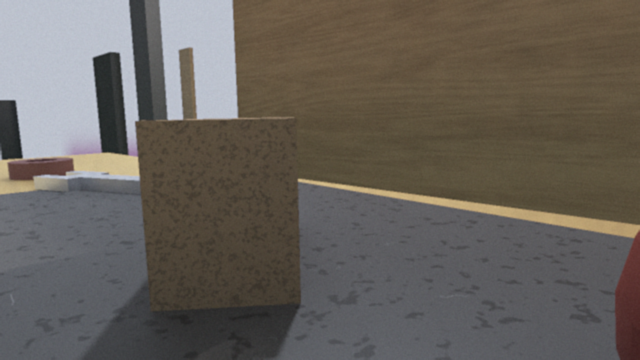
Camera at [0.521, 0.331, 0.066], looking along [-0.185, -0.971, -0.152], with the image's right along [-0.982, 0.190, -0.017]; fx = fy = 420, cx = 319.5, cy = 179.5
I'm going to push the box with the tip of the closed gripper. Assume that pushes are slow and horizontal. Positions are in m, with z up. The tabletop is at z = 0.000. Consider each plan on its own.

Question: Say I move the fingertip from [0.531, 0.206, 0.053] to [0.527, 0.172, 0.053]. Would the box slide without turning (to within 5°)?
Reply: Yes.

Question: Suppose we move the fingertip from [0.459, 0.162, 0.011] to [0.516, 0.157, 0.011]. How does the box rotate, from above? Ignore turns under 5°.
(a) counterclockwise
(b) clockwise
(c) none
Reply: b

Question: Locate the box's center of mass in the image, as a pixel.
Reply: [239, 188]

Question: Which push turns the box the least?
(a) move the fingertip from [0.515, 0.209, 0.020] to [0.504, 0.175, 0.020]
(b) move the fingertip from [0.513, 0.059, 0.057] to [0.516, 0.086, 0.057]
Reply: (b)
